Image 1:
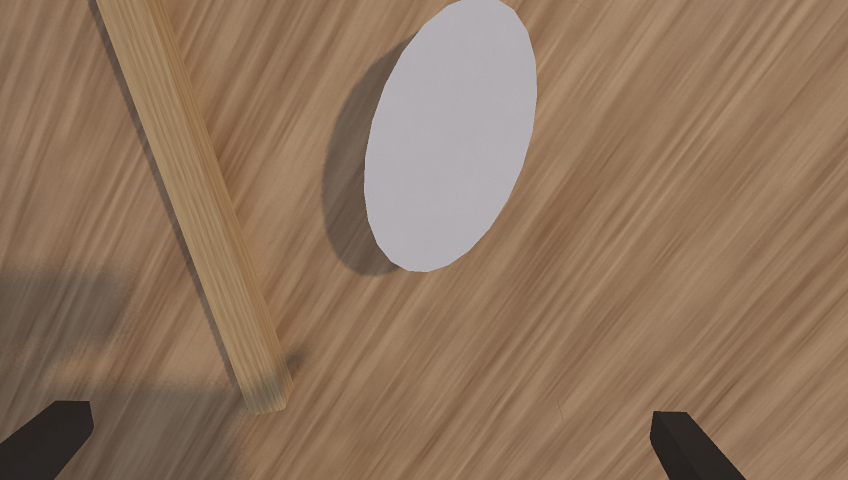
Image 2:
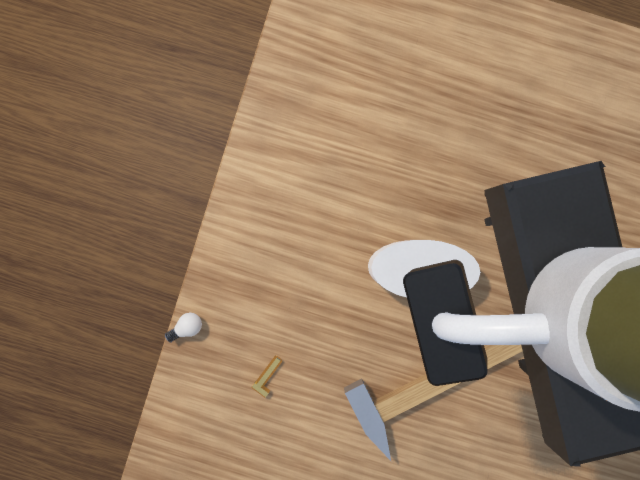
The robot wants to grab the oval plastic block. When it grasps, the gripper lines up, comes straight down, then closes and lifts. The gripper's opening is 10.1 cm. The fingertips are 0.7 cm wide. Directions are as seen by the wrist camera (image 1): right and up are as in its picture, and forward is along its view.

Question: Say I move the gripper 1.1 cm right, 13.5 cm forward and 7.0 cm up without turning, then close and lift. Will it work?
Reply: Yes.

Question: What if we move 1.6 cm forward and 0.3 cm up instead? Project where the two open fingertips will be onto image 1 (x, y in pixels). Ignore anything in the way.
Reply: (135, 375) and (621, 383)

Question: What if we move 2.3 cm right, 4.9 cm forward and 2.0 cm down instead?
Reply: (282, 435) and (665, 442)
